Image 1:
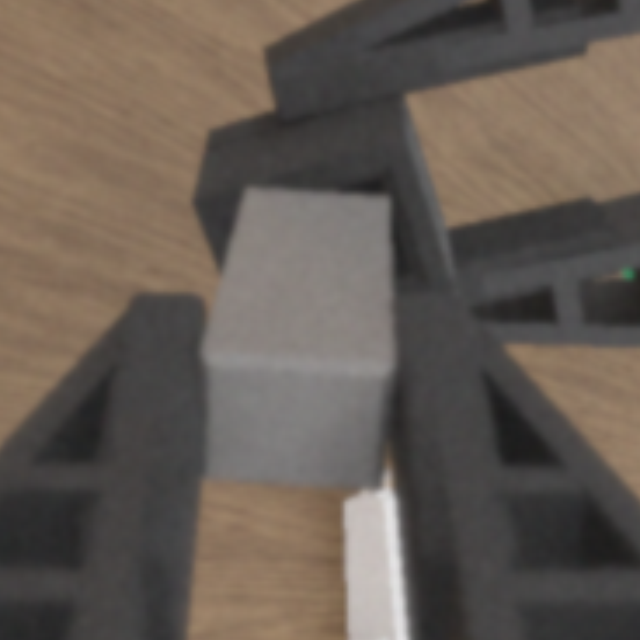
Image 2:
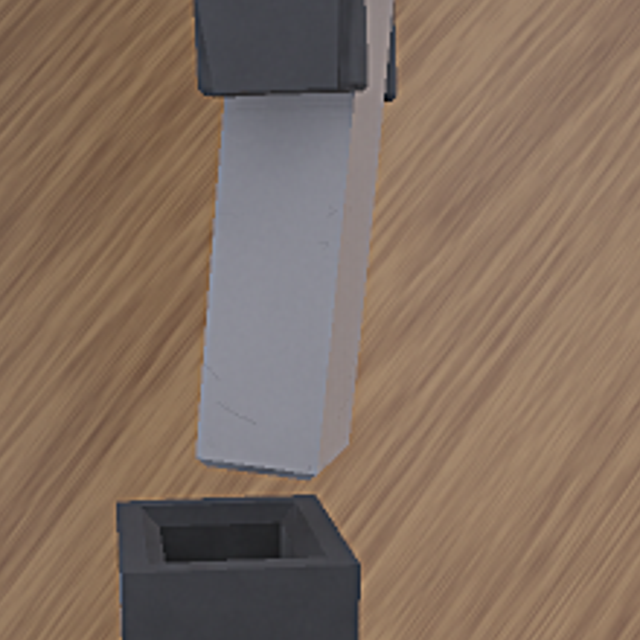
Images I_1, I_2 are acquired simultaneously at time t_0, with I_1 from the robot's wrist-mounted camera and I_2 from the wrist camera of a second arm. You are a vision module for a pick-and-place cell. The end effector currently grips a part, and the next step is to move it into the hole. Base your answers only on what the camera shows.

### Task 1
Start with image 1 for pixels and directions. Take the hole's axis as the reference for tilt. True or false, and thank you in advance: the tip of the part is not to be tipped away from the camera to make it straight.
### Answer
True
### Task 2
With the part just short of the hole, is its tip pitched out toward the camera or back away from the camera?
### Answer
Back away from the camera
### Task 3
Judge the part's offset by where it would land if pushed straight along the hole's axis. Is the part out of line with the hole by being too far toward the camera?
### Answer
Yes
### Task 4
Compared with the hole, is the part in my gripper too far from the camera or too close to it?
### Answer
It's too close to the camera.
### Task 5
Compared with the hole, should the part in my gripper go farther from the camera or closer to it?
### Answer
It should go farther from the camera.
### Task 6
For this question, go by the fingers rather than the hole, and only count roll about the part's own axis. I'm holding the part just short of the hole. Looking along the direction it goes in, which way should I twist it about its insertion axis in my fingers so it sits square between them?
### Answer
Counterclockwise
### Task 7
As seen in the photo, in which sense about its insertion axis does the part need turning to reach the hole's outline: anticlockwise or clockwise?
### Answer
anticlockwise
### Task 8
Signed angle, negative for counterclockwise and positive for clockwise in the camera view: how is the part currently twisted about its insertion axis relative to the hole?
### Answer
21.3°
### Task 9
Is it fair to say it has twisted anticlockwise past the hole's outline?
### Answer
No
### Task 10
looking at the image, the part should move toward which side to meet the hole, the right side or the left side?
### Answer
the right side
